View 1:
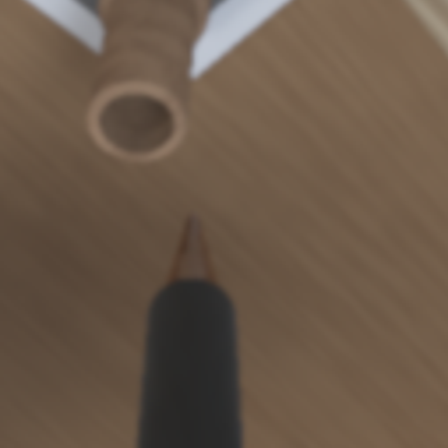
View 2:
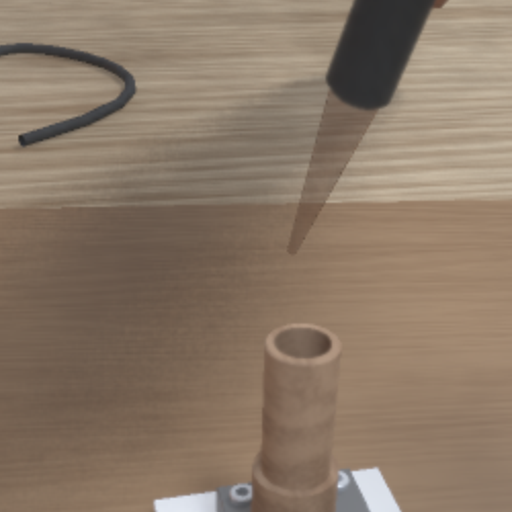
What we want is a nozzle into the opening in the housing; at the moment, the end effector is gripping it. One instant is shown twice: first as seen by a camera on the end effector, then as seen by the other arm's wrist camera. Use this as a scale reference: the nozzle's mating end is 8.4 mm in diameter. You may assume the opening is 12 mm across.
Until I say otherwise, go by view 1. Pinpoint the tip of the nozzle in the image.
[193, 219]
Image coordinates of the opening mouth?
[136, 123]
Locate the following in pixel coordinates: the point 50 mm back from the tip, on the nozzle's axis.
[190, 383]
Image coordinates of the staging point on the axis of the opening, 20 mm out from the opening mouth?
[124, 204]
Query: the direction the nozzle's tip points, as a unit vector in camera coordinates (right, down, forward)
[0.00, -0.51, 0.86]
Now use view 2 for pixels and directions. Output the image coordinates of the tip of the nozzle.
[291, 251]
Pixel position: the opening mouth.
[302, 342]
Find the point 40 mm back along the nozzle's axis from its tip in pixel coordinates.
[374, 49]
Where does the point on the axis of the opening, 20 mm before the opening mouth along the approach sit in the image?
[308, 254]
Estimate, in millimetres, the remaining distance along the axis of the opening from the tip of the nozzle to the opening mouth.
25.6 mm
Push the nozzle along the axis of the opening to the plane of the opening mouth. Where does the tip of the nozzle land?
[286, 369]
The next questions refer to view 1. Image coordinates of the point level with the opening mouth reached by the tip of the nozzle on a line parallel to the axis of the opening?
[202, 113]
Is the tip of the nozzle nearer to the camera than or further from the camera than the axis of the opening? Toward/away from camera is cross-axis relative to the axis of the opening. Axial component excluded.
nearer
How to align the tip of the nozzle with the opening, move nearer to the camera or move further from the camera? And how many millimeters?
further, 3.4 mm
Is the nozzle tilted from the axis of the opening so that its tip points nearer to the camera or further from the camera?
further
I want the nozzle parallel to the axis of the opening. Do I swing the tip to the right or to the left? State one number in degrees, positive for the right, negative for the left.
+1
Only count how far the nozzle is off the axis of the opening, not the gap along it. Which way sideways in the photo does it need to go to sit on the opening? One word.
left
